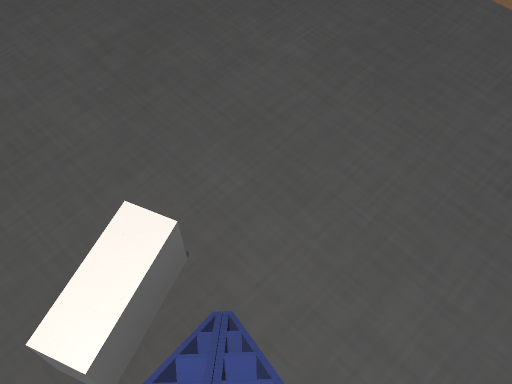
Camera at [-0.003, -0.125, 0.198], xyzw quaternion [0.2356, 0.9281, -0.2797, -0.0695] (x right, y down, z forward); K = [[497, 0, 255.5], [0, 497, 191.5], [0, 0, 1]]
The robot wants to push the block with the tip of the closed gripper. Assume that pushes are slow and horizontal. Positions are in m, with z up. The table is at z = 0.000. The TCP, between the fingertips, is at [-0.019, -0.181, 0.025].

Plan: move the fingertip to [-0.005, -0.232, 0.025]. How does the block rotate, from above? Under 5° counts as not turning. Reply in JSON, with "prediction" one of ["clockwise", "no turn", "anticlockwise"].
{"prediction": "anticlockwise"}
